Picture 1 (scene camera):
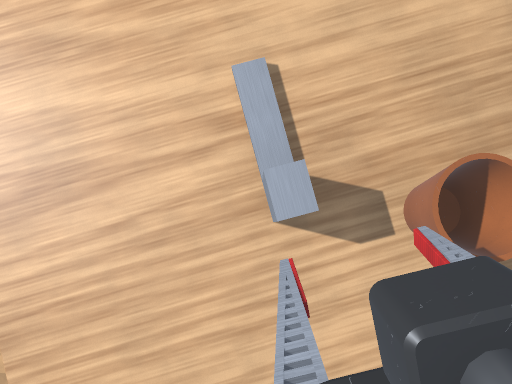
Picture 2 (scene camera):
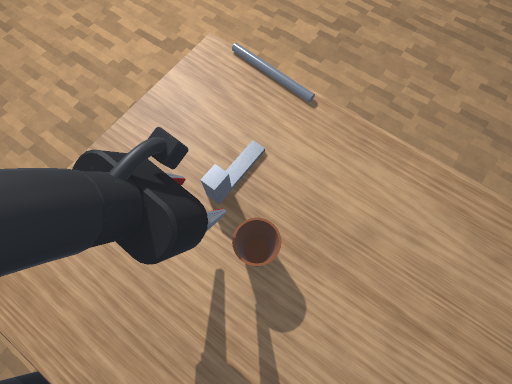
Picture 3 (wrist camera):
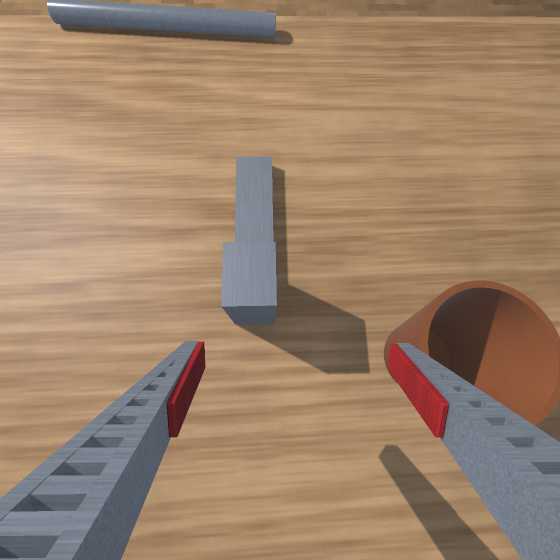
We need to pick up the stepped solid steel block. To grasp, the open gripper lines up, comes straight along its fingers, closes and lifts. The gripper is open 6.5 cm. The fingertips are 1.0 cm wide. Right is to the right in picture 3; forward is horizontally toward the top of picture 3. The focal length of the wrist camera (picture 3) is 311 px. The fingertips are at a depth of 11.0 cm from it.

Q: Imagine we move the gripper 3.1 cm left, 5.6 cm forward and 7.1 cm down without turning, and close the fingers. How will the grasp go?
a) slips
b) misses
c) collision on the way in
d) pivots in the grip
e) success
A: e
